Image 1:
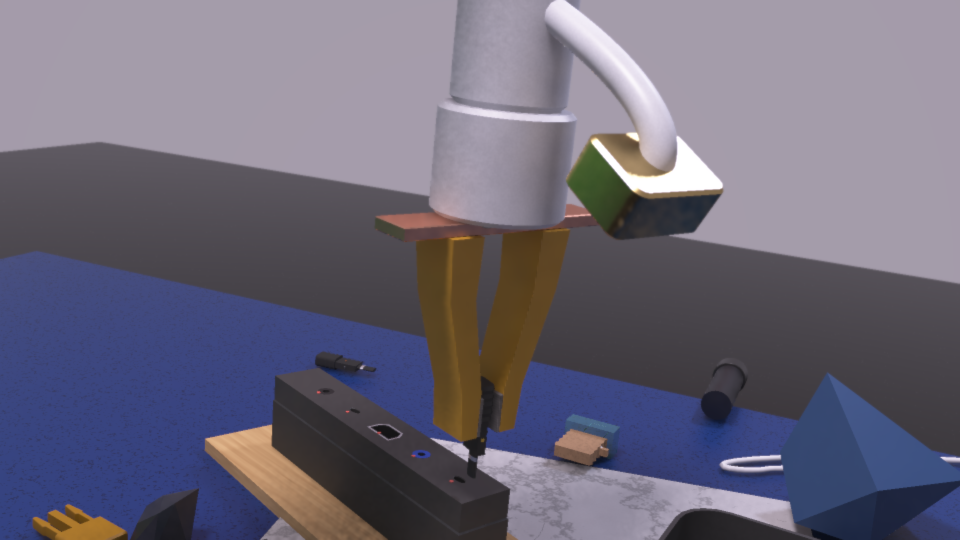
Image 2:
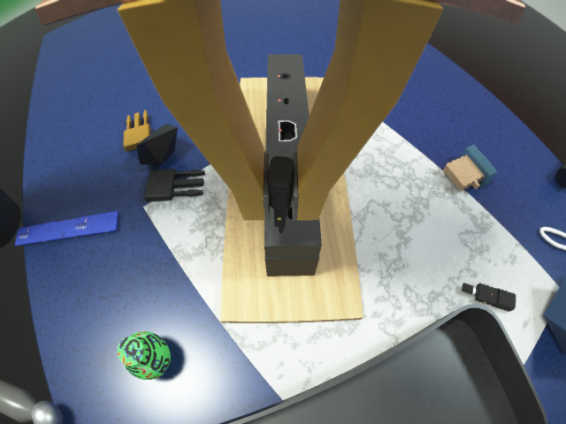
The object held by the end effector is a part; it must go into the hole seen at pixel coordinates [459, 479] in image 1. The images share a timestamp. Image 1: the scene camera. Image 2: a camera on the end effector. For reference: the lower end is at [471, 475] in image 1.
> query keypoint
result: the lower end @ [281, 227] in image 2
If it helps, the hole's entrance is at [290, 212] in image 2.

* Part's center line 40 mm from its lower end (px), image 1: [479, 398]
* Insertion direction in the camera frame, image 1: [-0.09, 0.96, 0.25]
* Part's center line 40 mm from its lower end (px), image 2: [280, 182]
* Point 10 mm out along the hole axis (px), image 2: [291, 203]
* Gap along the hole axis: 9.9 mm
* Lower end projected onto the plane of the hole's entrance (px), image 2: [281, 236]
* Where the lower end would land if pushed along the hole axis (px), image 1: [469, 494]

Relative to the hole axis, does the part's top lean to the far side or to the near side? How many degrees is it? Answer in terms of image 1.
Near side, 1°

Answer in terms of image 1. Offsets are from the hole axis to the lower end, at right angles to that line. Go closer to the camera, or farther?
Farther.

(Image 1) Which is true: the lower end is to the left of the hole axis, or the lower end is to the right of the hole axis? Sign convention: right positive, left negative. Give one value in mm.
5.5

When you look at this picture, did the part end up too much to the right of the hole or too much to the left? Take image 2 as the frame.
left

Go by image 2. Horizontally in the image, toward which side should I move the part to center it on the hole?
The right.
